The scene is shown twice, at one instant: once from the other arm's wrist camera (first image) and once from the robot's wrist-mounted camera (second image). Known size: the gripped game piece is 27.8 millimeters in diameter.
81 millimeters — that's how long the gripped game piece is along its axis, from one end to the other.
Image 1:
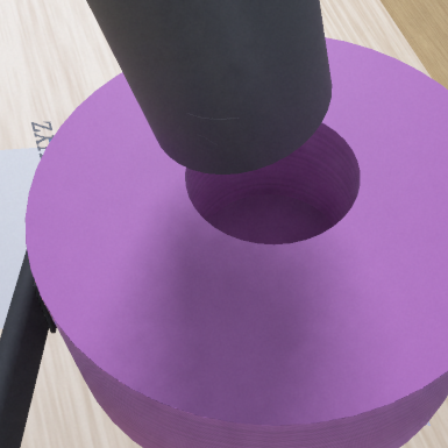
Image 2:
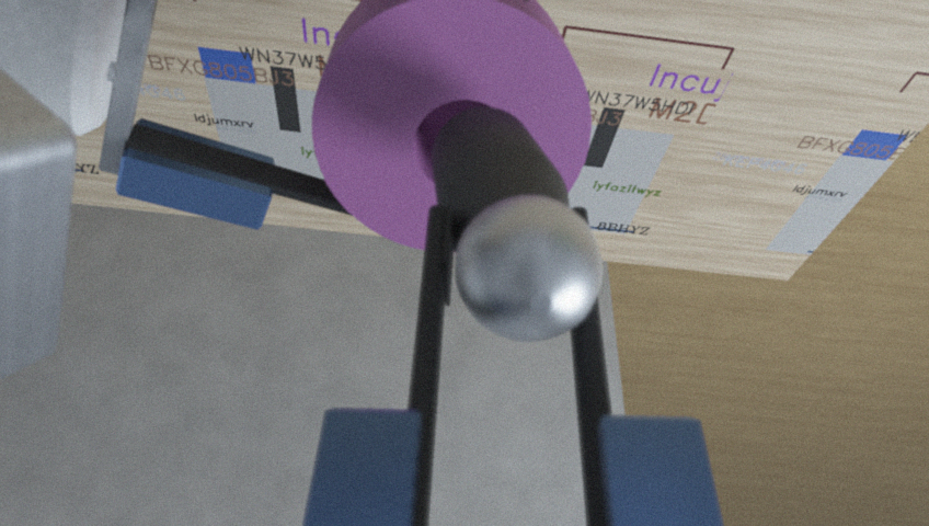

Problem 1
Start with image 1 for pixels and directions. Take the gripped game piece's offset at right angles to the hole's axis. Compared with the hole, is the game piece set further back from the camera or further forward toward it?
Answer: Further back
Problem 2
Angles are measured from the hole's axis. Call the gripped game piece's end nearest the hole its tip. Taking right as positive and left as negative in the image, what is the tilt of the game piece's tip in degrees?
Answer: 11.9°
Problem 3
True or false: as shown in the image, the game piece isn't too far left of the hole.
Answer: False
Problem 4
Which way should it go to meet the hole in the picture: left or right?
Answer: Right
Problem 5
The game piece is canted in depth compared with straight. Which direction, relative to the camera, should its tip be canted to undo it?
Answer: Toward the camera
